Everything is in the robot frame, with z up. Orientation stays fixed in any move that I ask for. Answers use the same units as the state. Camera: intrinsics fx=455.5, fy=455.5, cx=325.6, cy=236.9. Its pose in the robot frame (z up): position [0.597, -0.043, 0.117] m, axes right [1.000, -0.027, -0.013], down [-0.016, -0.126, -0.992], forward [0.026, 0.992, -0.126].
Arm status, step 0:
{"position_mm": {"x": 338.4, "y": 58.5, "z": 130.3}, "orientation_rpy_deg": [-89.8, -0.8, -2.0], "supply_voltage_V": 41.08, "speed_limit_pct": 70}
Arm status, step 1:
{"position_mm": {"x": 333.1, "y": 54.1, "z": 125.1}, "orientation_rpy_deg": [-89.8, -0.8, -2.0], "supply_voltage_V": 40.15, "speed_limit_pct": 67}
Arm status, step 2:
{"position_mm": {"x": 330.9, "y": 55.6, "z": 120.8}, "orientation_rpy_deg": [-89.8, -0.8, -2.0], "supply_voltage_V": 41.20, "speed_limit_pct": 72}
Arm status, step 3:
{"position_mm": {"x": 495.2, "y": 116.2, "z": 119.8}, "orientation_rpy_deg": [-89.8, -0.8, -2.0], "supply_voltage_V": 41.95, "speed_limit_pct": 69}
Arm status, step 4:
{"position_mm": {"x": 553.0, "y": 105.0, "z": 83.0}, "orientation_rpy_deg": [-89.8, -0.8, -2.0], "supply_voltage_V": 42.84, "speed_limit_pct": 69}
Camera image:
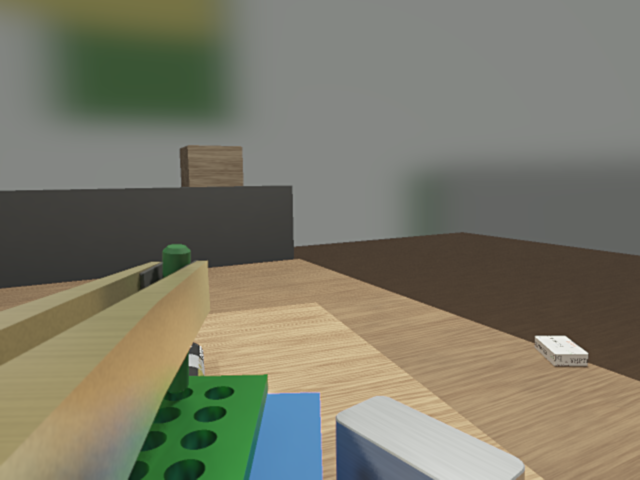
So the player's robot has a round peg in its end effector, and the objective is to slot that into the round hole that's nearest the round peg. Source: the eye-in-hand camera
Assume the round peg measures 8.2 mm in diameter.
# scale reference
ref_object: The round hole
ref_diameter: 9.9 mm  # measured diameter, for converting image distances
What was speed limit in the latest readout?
69%
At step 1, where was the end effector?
{"x": 333.1, "y": 54.1, "z": 125.1}
